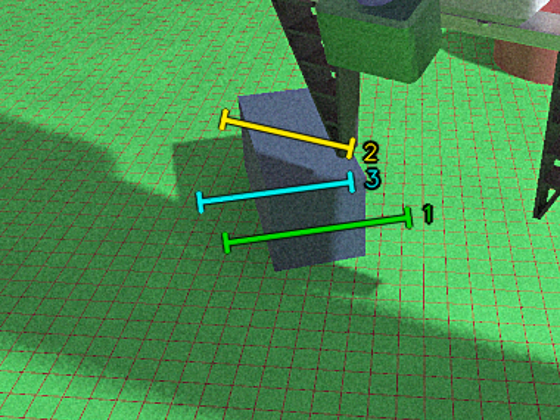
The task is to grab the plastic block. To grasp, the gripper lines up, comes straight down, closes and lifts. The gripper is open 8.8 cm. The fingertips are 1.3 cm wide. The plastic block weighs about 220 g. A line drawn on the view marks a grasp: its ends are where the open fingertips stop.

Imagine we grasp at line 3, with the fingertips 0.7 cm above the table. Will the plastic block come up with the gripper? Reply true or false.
true
